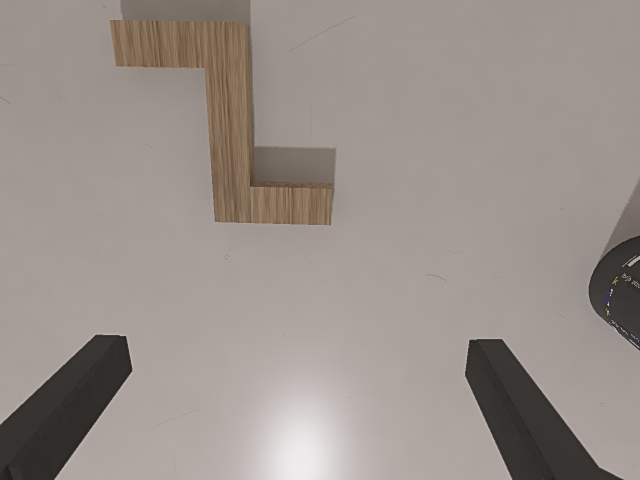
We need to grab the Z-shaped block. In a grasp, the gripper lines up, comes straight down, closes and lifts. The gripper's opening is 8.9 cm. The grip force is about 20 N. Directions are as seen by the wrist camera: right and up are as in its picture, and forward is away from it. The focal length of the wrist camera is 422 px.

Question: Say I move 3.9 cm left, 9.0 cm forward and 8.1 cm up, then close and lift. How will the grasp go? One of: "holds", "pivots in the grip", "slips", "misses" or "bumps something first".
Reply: holds
